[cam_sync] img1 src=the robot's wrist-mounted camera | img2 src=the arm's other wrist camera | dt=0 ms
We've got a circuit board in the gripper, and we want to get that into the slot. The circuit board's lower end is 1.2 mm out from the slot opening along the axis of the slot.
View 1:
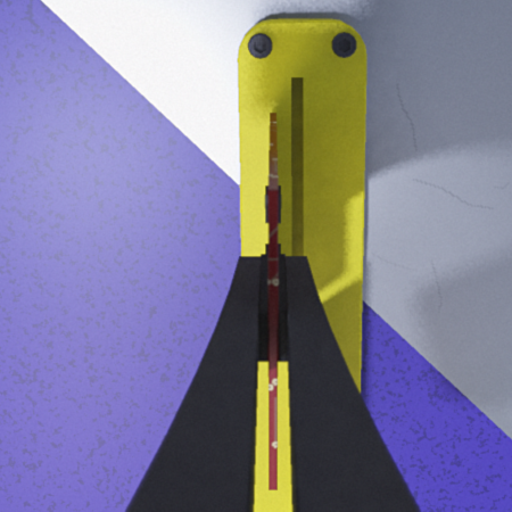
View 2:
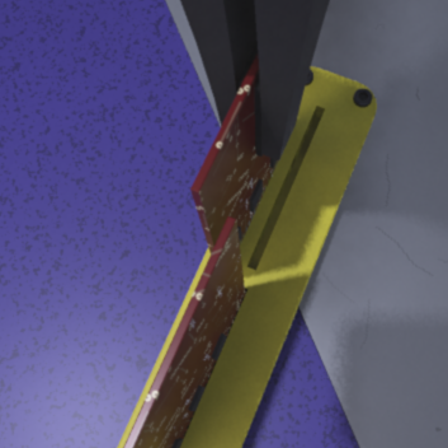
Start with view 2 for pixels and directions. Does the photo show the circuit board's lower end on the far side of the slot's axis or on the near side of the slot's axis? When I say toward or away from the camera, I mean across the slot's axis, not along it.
near side
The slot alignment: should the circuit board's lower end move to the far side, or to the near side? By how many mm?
far side, 5.1 mm
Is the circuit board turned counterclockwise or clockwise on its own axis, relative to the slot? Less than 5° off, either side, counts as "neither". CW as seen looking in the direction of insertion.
neither
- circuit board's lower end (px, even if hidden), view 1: (273, 222)
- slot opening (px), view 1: (297, 191)
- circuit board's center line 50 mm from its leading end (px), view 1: (273, 310)
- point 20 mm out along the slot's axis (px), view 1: (300, 216)
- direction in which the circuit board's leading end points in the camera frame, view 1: [0.00, -0.26, 0.97]
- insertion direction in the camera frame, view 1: [0.00, -0.26, 0.97]
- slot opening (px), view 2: (287, 184)
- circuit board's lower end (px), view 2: (259, 197)
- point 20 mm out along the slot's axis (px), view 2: (291, 153)
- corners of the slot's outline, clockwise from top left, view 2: (316, 105), (325, 108), (256, 270), (246, 266)
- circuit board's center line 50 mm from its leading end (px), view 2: (258, 104)
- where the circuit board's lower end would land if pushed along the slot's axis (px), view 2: (259, 199)
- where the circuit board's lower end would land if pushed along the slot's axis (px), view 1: (273, 220)
